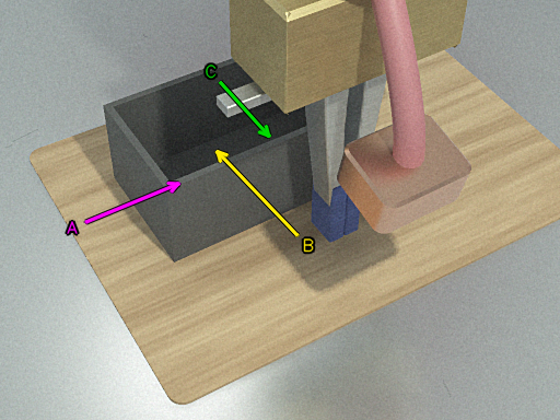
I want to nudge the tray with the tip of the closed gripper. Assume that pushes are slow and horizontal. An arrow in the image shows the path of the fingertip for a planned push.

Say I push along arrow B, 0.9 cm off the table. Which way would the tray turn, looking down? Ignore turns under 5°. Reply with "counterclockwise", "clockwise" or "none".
none
